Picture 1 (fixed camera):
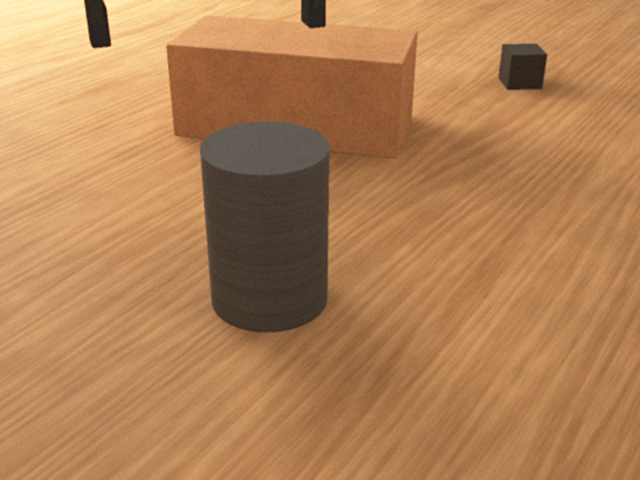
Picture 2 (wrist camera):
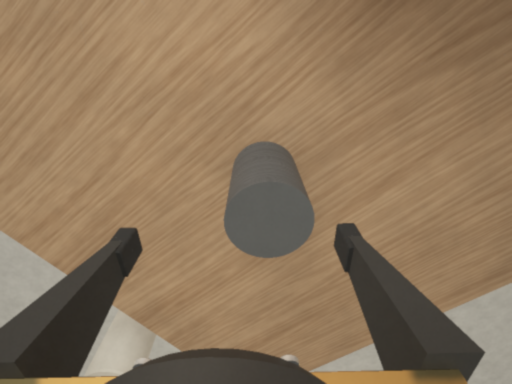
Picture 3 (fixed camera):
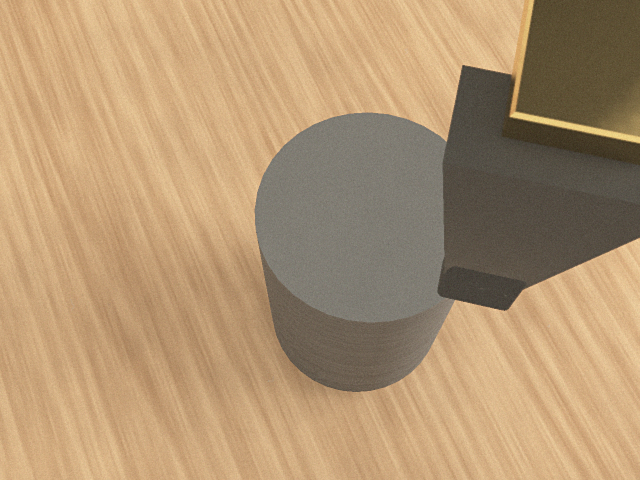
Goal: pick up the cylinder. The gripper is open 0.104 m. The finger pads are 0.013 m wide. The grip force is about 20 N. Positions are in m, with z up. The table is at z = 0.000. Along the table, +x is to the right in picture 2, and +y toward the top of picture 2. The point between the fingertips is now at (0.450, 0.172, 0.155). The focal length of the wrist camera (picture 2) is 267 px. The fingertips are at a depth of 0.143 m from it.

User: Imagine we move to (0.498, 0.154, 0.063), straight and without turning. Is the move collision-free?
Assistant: No

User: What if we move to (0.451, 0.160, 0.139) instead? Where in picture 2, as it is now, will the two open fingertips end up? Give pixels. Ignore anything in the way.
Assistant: (156, 239) and (326, 236)

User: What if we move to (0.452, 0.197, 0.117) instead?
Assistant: (159, 169) and (327, 165)
